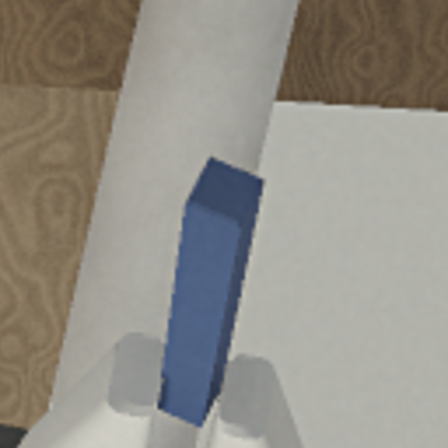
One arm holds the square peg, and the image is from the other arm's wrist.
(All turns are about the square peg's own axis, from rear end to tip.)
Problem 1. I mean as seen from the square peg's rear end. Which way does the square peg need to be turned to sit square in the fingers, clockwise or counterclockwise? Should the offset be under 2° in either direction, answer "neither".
clockwise
